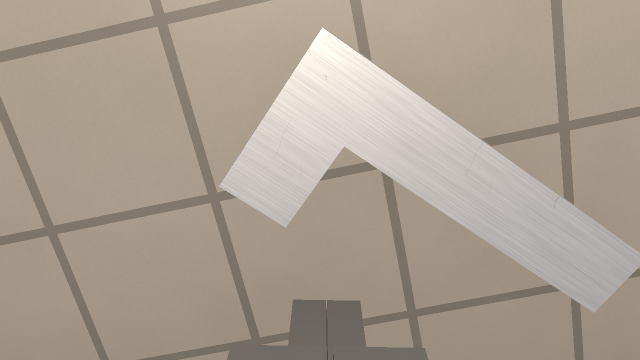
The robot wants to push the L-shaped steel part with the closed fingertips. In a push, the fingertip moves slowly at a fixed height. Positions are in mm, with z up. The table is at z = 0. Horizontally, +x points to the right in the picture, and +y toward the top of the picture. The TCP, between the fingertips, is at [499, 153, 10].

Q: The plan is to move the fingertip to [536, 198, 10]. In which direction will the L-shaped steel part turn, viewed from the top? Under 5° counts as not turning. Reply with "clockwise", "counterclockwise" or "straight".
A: counterclockwise
